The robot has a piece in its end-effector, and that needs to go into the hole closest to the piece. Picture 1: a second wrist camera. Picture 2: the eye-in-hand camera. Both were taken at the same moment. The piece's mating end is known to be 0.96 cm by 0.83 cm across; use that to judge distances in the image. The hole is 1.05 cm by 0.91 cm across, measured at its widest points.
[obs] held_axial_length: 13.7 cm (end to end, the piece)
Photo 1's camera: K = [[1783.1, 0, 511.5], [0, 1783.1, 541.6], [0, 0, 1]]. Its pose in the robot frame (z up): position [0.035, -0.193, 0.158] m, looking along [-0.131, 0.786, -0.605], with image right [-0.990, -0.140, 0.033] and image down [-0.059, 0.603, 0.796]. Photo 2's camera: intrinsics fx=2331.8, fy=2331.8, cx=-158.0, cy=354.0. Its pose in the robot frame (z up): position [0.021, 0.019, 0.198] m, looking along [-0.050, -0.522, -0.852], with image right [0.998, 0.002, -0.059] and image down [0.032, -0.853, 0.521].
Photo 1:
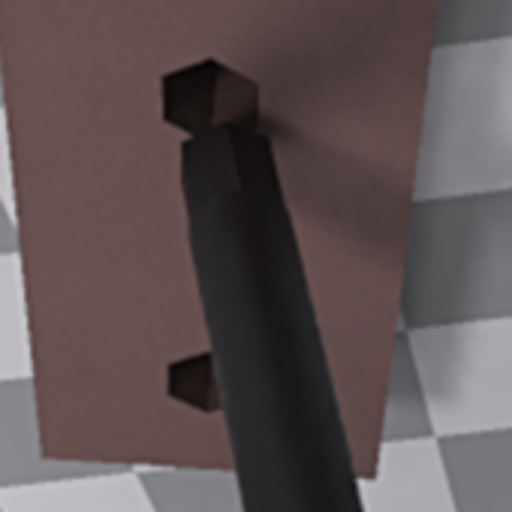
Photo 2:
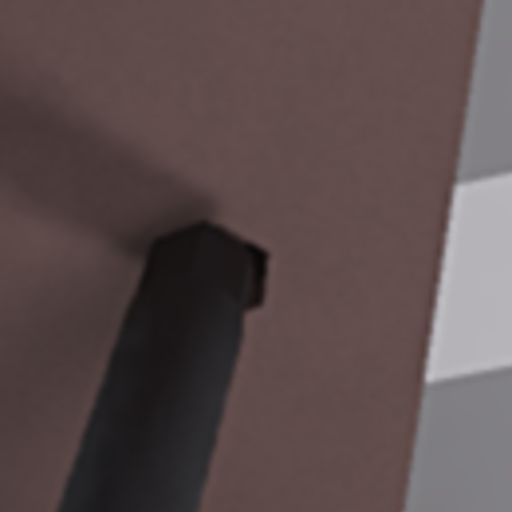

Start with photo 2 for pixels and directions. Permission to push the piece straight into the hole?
Not yet. Swing the piece's back end 12 deg right and 3 deg to the far side, pivoting on its tip. Move the piece 0.9 mm right and 3.4 mm to the far side. Then slide it straight in.
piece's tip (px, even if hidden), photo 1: (223, 155)
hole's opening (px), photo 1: (210, 102)
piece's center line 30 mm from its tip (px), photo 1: (276, 389)
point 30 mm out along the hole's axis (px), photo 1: (186, 330)
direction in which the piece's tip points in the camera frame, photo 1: [-0.24, -0.79, 0.56]
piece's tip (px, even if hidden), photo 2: (201, 267)
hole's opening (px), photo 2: (213, 277)
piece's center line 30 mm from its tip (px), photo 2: (143, 459)
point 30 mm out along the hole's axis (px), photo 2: (244, 473)
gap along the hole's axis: 3.9 mm
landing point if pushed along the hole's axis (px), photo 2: (198, 245)
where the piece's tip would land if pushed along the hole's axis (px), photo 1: (226, 129)
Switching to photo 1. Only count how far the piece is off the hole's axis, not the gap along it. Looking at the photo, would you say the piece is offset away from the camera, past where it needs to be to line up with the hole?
Yes
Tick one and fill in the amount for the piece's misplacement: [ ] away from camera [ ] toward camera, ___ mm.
Away from camera, 3.0 mm
